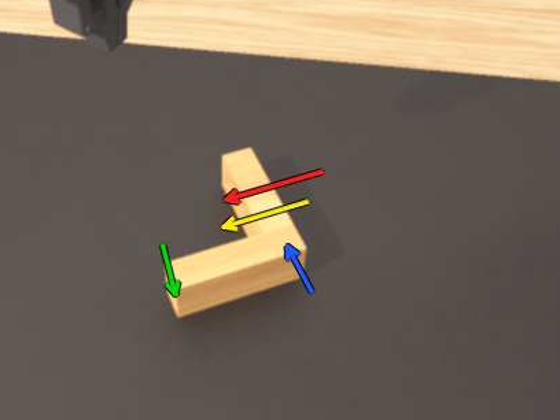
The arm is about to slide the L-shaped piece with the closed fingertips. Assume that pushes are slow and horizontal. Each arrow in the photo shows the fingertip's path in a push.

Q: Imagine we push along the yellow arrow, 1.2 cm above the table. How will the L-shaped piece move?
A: It slides, and turns counterclockwise by about 35° (seen from above).
